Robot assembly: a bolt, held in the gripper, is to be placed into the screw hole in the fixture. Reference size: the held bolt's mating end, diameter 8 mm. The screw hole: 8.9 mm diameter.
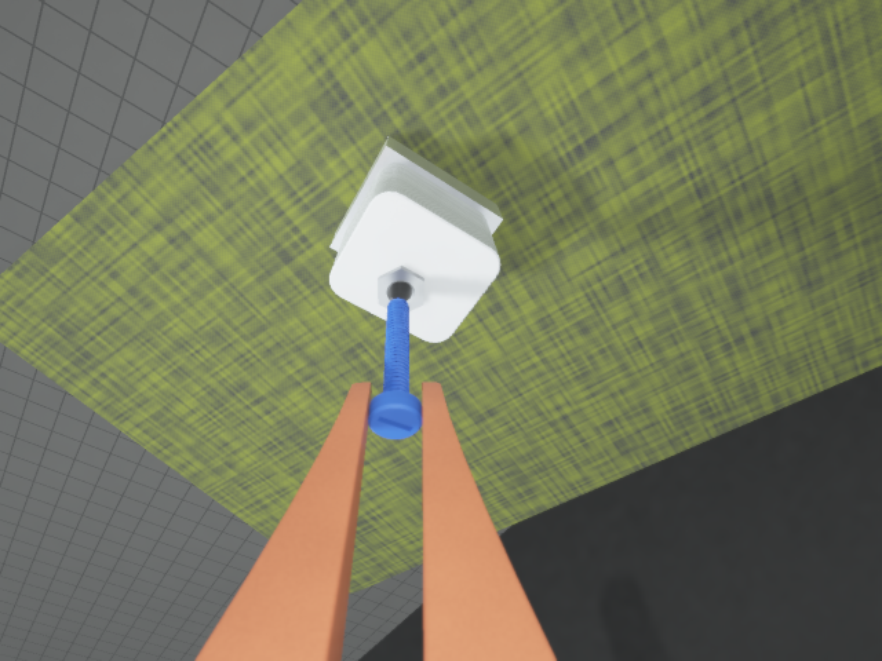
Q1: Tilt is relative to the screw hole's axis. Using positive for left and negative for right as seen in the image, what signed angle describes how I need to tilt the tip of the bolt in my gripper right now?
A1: -2°

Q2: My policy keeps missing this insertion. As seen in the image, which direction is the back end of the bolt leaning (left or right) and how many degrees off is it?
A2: Right, 2 degrees

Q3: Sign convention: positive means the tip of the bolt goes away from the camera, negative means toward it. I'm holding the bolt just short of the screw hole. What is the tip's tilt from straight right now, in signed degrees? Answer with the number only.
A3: -9

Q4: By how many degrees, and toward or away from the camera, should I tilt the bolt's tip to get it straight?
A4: 9 degrees, away from the camera.

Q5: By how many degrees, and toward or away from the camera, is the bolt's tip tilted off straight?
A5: 9 degrees, toward the camera.

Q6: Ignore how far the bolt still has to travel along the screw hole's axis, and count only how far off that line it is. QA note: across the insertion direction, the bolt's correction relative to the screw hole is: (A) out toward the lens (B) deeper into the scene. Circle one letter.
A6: B
